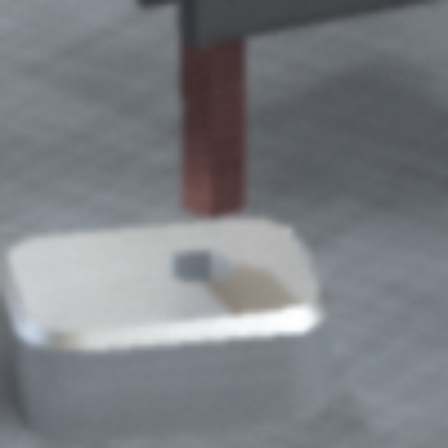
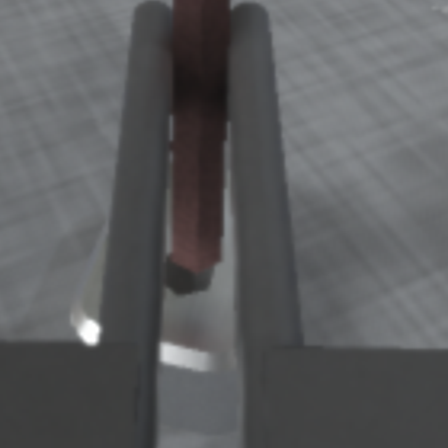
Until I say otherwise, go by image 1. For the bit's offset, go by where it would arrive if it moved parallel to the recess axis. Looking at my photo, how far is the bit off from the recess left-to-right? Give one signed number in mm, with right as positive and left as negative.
+1 mm
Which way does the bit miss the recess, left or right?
right
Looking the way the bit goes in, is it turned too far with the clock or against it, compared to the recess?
Against it
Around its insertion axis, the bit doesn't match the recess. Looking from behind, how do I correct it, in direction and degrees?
Clockwise by 14°
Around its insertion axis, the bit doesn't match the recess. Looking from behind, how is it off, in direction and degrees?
Counter-clockwise by 14°
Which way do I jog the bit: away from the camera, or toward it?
toward
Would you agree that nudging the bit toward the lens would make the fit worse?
No
